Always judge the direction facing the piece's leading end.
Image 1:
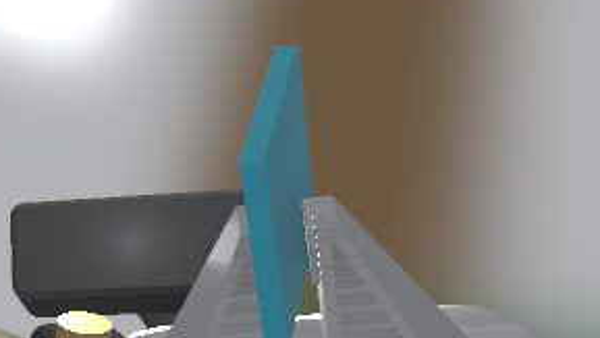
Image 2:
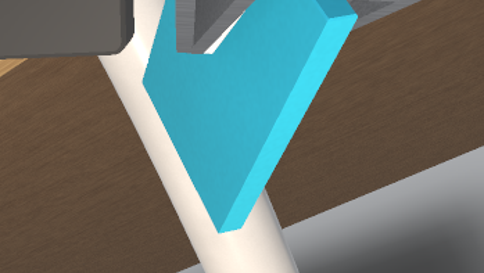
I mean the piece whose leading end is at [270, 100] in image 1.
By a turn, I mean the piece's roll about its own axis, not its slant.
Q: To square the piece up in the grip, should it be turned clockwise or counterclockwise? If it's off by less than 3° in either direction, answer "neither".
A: Counterclockwise

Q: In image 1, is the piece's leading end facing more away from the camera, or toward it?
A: Toward

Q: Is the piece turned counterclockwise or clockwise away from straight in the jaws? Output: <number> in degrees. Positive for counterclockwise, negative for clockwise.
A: -15
